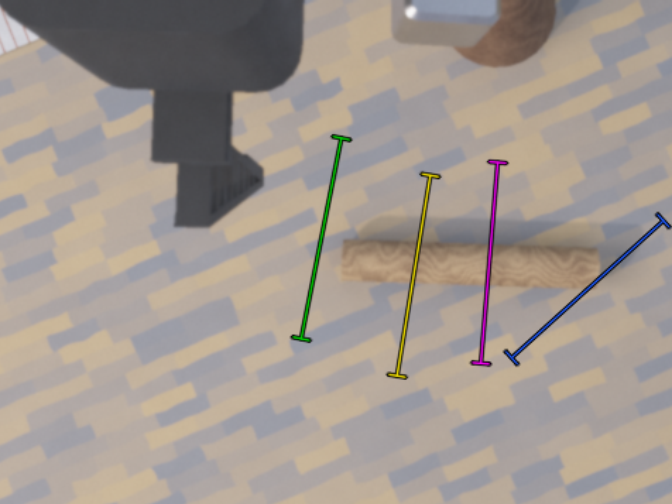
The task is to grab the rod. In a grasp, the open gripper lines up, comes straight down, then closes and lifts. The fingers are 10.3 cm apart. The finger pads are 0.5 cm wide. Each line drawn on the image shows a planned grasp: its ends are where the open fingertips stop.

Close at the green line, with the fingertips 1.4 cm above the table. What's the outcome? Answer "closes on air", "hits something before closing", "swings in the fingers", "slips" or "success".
closes on air
